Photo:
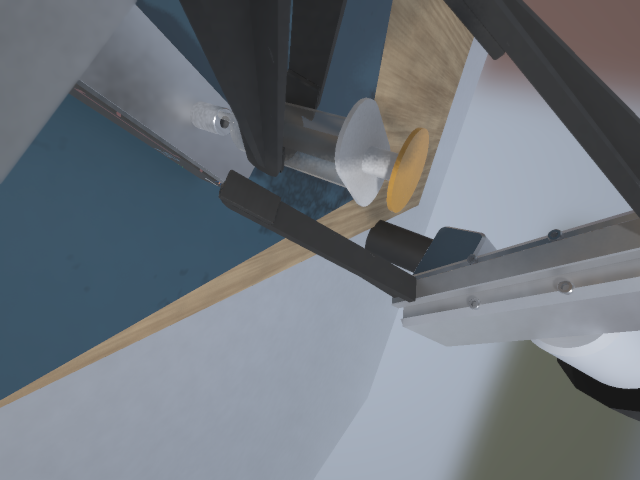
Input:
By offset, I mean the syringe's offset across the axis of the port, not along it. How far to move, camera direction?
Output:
6 mm away from the camera.
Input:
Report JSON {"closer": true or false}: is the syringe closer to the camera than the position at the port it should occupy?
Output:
{"closer": true}
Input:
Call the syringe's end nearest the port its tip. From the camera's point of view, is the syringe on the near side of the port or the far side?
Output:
The near side.
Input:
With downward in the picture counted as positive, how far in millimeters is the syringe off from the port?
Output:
-2 mm
